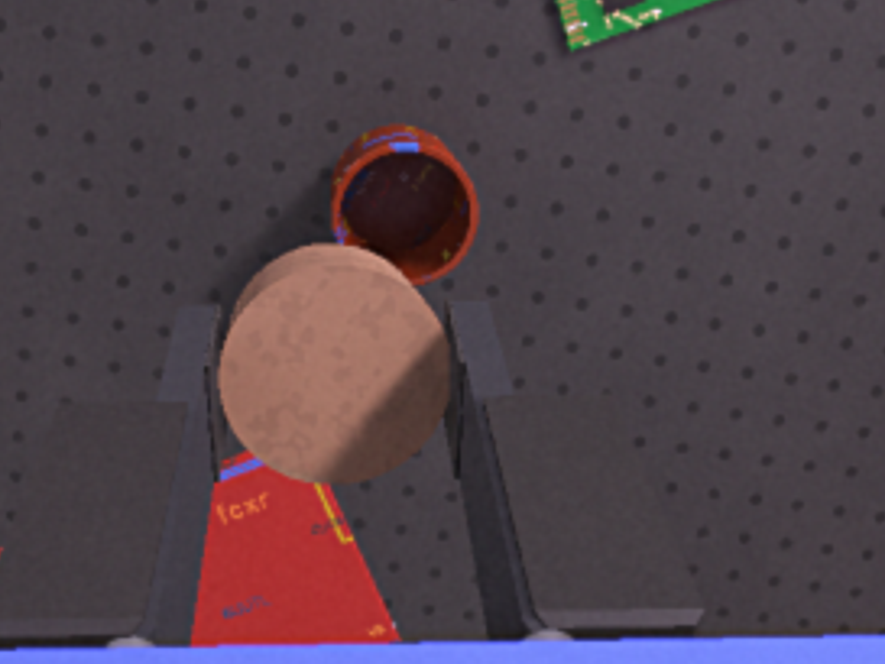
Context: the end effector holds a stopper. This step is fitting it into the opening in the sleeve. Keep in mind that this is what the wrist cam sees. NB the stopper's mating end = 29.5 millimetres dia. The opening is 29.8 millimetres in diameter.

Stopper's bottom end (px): (322, 311)
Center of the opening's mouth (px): (405, 216)
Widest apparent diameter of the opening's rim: 132 px
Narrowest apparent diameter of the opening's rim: 128 px
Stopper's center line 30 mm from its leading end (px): (336, 376)
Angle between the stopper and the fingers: 11.7°
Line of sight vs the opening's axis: 11.9°
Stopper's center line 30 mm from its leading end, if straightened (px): (321, 374)
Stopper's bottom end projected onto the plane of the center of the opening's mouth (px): (324, 219)
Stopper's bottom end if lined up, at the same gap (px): (436, 308)
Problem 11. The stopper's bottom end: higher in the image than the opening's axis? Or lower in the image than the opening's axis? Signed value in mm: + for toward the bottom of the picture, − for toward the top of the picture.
0.6
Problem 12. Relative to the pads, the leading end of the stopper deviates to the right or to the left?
Left
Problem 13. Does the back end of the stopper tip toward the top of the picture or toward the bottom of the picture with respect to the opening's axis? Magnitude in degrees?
Down, 0.7°
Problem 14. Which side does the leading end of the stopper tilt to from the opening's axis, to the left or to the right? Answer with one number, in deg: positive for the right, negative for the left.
-3.8
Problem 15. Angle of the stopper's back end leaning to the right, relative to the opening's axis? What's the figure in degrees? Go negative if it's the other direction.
3.8
